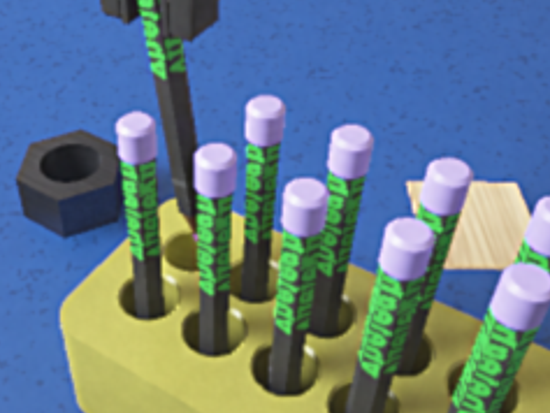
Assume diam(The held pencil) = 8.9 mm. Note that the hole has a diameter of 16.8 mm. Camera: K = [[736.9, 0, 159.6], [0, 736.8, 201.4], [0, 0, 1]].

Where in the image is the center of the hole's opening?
(192, 249)

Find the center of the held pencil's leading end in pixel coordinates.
(197, 239)

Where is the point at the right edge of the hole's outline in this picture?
(219, 249)

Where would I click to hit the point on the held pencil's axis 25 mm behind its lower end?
(186, 173)

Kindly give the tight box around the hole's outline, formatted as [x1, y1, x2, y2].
[164, 230, 219, 270]

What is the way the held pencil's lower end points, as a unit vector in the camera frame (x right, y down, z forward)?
[0.15, 0.74, 0.65]

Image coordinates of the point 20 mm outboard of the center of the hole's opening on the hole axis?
(191, 201)

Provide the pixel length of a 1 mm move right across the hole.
3.3

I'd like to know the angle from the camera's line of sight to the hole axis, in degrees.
44

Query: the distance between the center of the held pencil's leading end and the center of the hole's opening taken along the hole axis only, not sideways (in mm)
9.3

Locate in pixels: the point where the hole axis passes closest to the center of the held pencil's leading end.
(191, 227)

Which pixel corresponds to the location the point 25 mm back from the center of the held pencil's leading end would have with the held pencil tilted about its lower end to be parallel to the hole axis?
(197, 173)

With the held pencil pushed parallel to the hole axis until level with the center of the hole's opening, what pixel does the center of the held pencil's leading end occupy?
(198, 261)

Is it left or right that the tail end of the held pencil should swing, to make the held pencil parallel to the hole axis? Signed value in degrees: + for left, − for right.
-6

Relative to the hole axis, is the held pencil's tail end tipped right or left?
Left

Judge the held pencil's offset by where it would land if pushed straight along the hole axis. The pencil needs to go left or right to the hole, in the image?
Left

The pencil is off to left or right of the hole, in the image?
Right

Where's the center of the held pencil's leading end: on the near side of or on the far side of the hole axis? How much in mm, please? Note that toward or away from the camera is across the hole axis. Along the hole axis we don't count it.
4.7 mm to the near side

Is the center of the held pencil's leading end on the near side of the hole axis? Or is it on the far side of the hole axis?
Near side
